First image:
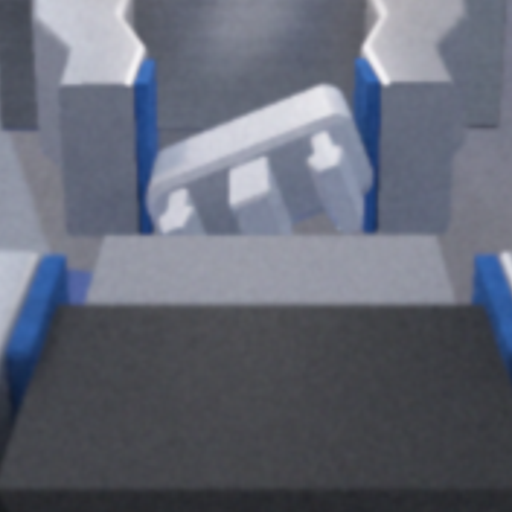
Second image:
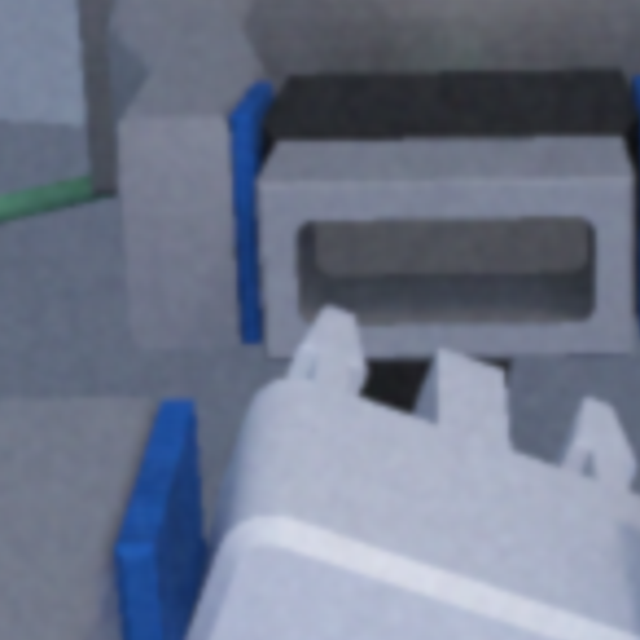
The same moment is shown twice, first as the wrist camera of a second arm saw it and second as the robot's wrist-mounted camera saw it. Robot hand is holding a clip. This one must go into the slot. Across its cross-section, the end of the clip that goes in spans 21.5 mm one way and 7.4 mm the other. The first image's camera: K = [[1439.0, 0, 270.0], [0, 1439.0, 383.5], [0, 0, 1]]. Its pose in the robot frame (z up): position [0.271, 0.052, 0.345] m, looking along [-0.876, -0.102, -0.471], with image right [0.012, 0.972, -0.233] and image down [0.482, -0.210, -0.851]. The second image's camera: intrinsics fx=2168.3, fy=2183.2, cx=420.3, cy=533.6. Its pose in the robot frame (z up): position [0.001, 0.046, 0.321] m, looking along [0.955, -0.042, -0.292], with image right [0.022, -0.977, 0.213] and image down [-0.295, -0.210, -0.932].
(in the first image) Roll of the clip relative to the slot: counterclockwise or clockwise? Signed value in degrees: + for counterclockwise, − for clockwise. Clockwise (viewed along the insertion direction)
-21.6
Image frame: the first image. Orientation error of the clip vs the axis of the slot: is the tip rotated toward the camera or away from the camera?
toward
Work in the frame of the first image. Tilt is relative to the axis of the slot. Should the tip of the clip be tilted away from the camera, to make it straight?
Yes
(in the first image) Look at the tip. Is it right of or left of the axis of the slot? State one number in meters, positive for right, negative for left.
-0.0008
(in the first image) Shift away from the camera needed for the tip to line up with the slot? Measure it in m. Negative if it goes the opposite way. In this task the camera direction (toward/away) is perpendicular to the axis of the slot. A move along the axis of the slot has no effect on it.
-0.0026
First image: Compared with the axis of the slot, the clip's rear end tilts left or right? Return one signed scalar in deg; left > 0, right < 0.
+1.4
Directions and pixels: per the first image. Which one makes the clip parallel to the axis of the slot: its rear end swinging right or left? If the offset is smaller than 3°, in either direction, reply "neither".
neither
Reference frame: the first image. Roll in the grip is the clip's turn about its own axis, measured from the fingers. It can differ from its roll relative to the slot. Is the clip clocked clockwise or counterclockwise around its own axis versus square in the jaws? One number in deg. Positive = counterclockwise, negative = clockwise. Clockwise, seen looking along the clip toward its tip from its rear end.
-21.6
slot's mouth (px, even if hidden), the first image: (270, 307)
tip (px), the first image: (262, 230)
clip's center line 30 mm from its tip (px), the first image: (257, 165)
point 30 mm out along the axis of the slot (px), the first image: (270, 195)
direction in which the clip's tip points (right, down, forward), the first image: [0.03, 0.36, -0.93]
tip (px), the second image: (450, 408)
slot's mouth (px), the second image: (446, 272)
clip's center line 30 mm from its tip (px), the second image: (454, 626)
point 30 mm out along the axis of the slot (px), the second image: (435, 385)
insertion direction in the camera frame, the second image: [0.03, -0.34, 0.94]
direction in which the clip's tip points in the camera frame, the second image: [0.01, -0.42, 0.91]
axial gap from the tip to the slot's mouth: 0.0264 m
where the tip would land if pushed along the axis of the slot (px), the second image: (457, 305)
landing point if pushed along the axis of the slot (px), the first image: (261, 334)
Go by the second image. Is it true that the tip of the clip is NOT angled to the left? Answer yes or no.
no
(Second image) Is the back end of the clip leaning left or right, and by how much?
Right, 1.6°
